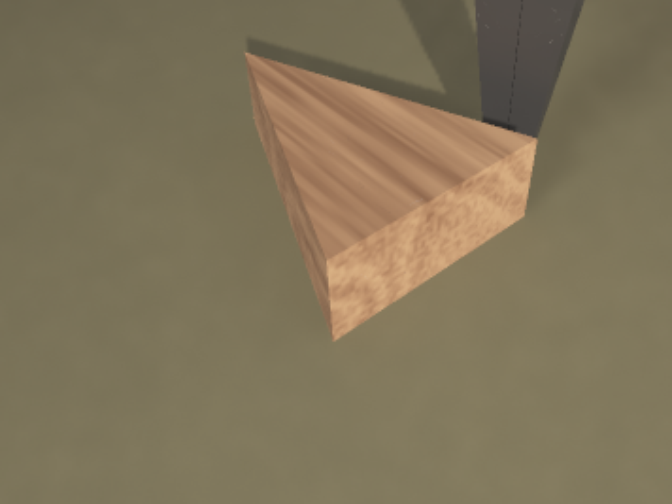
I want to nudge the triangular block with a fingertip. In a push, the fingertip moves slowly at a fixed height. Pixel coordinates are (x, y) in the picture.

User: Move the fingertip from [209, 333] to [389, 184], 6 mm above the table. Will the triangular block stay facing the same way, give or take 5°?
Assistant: No.
